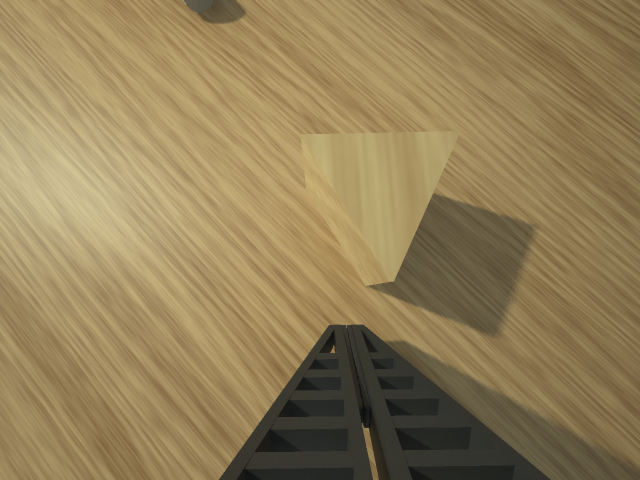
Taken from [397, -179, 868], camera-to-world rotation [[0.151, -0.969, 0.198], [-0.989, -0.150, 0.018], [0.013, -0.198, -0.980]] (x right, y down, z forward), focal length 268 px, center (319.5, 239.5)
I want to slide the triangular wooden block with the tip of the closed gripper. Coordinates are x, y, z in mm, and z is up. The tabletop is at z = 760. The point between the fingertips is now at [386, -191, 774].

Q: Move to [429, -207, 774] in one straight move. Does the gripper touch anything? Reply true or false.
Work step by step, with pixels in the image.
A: Path of the gripper's tip: [346, 332] to [404, 218]
Height above the table: 14 mm to 14 mm
After 16 mm, a finger hits the triangular wooden block at [373, 283].
Answer: true

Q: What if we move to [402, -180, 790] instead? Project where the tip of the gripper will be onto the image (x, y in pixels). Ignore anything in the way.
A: [323, 276]
